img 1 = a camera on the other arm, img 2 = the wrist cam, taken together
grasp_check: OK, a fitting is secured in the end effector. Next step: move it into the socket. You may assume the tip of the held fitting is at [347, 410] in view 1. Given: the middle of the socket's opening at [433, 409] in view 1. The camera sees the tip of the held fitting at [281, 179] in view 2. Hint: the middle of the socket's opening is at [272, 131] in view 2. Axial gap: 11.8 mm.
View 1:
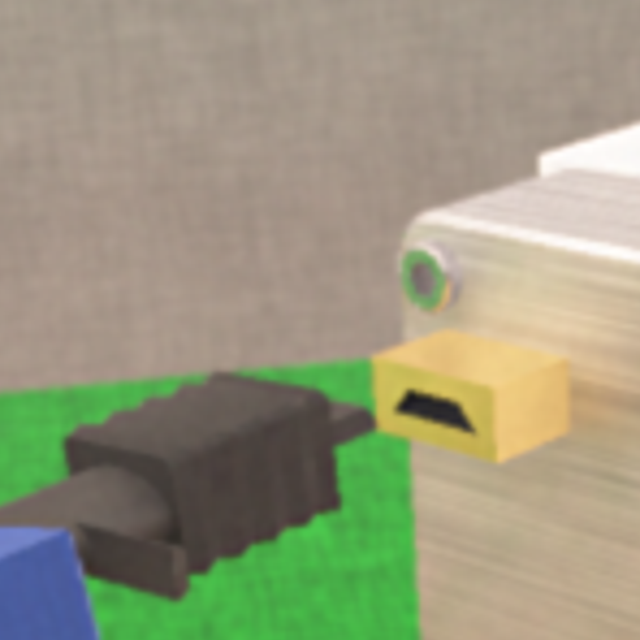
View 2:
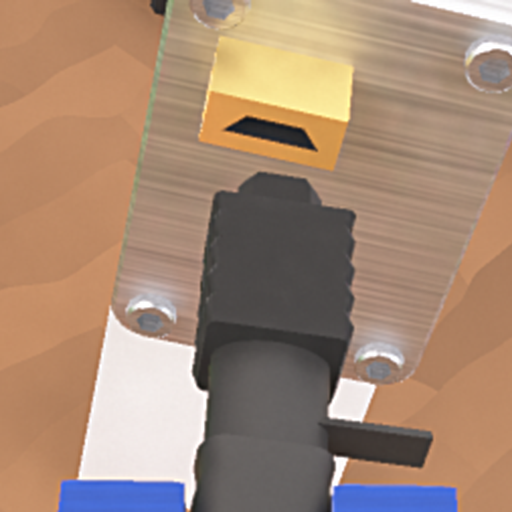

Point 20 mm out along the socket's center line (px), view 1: [272, 473]
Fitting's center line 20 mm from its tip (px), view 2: [273, 319]
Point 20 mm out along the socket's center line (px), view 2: [256, 255]
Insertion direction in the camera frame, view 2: [0.08, -0.77, 0.64]
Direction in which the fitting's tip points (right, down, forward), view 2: [0.04, -0.78, 0.62]
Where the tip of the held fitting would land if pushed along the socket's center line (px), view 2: [290, 108]
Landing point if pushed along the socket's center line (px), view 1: [441, 373]

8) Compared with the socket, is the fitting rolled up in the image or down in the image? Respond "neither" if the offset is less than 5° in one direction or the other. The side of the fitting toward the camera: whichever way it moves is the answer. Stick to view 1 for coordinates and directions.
neither

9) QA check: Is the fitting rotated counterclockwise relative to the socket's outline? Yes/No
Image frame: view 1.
Yes

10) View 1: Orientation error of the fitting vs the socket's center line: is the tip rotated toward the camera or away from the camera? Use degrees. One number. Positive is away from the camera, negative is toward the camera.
2

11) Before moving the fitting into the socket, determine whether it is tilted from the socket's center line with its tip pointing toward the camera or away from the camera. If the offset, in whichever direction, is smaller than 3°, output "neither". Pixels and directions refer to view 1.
neither

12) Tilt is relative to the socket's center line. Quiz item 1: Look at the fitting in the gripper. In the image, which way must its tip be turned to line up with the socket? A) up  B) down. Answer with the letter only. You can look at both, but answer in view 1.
B

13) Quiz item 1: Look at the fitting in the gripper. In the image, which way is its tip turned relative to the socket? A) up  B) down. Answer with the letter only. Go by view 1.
A

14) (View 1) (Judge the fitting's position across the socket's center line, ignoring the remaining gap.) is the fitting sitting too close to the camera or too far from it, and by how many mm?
too close to the camera, 2.6 mm

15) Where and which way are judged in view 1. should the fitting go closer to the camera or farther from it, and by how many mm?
farther from the camera, 2.6 mm

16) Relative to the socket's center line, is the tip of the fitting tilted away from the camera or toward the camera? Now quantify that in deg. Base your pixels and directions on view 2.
1° toward

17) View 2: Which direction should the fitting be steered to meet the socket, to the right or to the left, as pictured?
It should be steered to the left.

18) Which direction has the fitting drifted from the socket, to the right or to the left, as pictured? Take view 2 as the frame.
It has drifted to the right.
